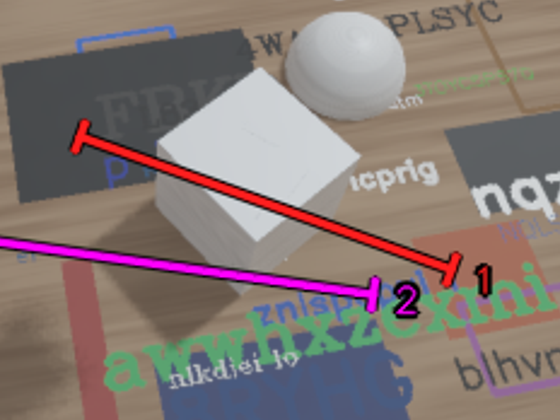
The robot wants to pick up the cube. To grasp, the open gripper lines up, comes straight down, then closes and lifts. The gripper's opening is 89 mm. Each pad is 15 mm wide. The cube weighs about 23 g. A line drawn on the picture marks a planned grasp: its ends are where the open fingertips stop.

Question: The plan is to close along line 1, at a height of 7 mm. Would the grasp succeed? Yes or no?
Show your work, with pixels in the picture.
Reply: Open fingertips: (80, 136) and (451, 269)
Way in: clear.
The fingers overlap it by 22 mm from their tips.
Width at the pads: 39 mm
Once gripped, the pads press on it head-on.
Weight: about 23 g
Center of mass: (250, 183), 1 mm horizontally from the middle of where it's gripped
The pads can hold that.
Answer: Yes
